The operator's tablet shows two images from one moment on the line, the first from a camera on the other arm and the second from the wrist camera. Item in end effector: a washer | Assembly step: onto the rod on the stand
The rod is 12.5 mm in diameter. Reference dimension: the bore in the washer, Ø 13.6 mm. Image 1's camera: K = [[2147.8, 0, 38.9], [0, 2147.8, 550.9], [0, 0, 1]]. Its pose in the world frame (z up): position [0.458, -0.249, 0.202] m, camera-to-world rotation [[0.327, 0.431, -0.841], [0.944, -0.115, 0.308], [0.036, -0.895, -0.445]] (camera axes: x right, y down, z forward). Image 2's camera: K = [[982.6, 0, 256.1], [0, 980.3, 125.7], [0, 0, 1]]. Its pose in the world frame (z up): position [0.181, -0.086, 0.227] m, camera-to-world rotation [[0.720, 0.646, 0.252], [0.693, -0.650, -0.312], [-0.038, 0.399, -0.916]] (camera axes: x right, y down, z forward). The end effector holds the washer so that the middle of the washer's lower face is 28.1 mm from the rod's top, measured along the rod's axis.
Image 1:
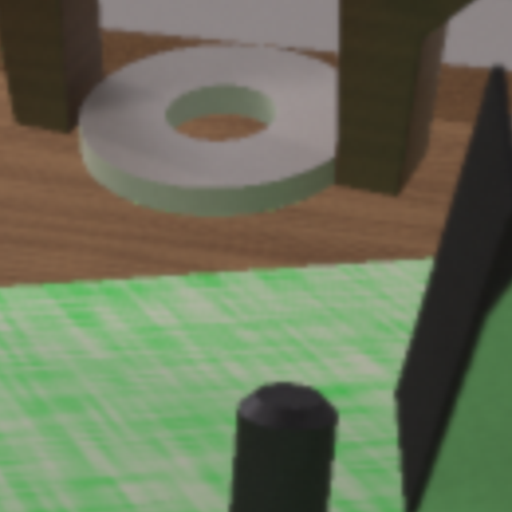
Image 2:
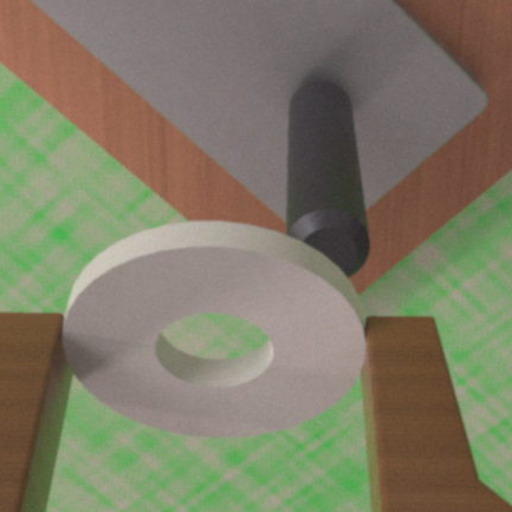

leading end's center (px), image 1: [221, 141]
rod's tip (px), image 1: [289, 395]
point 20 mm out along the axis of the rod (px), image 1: [304, 240]
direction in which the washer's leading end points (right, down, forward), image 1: [0.07, 0.75, 0.65]
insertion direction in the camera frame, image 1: [-0.04, 0.89, 0.44]
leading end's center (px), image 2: [215, 323]
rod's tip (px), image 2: [328, 253]
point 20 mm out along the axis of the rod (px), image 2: [332, 334]
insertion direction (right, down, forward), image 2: [0.04, -0.40, 0.92]
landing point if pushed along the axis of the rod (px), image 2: [230, 210]
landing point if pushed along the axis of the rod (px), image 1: [205, 355]

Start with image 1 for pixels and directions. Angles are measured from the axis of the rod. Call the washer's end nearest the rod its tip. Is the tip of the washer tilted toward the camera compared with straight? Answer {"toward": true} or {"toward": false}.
{"toward": false}

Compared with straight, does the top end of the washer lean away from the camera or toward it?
toward

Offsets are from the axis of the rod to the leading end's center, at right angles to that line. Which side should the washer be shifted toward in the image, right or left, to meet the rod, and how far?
Right, 10.9 mm

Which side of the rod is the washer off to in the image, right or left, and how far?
Left, 10.9 mm

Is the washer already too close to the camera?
No

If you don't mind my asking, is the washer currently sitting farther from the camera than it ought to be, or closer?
farther

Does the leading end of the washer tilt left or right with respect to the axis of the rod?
right

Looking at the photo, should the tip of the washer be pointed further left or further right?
It should be pointed further left.
